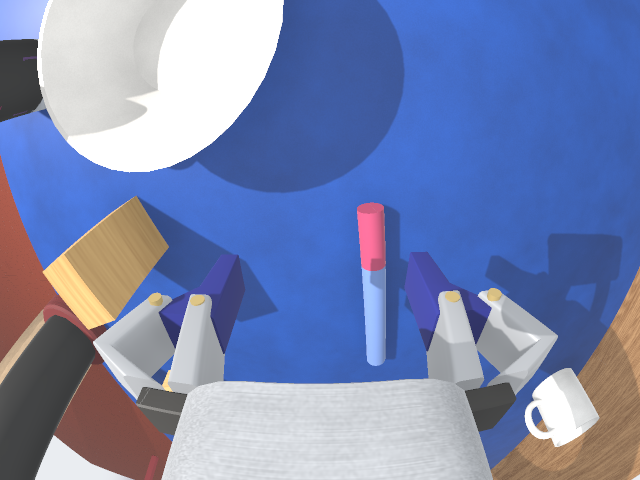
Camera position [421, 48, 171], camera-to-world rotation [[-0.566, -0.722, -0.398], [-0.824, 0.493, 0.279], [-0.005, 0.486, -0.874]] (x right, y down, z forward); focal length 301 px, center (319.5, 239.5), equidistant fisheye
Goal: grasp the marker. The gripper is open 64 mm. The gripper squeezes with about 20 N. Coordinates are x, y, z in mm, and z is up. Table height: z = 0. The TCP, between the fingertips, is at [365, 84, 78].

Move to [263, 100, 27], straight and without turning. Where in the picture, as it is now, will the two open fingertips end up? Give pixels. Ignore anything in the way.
[341, 339] and [428, 334]

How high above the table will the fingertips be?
27 mm

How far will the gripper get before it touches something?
All the way

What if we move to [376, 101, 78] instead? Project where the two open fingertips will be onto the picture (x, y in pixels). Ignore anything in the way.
[196, 275] and [355, 274]

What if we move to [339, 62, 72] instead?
[326, 283] and [468, 278]

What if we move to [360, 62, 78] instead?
[294, 255] and [460, 252]

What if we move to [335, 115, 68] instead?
[242, 330] and [370, 330]

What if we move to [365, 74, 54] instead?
[270, 232] and [413, 230]

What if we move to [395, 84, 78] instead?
[190, 217] and [370, 212]

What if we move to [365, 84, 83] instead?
[239, 280] and [410, 278]

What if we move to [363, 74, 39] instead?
[278, 221] and [408, 220]
